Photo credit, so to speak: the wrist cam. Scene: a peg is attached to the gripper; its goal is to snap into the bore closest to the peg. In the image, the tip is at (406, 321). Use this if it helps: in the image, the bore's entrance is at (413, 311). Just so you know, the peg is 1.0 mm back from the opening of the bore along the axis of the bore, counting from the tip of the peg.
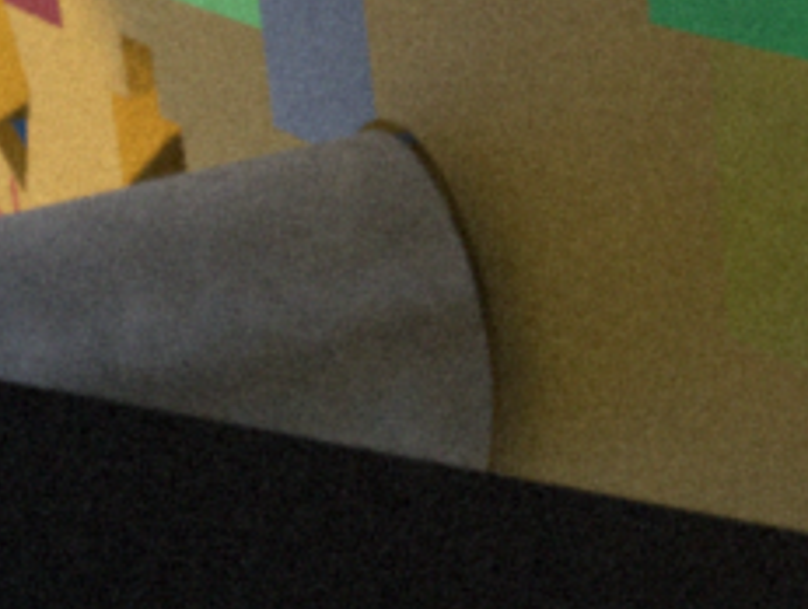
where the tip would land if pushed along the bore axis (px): (440, 314)
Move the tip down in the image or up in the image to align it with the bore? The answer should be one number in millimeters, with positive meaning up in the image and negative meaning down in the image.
+0.3
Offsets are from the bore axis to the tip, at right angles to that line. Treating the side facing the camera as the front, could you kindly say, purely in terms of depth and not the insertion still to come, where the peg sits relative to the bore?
In front of it
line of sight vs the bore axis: 71.5 degrees
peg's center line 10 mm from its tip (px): (92, 389)
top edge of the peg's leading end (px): (364, 132)
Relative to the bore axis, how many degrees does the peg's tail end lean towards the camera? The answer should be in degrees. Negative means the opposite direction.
0.0
